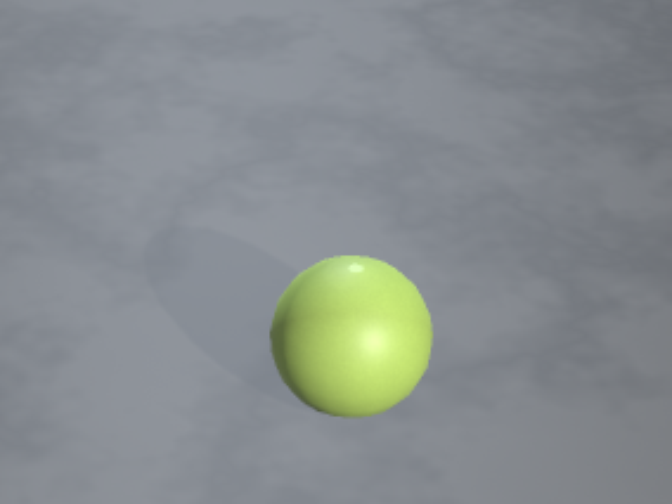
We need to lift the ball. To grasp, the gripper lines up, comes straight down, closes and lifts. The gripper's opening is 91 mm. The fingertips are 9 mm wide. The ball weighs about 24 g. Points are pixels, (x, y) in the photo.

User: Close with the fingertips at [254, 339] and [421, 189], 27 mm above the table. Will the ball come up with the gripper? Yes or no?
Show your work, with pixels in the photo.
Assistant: Way in: clear.
The fingers overlap it by 11 mm from their tips.
They only catch its edge, so the first finger pushes it aside.
Answer: No
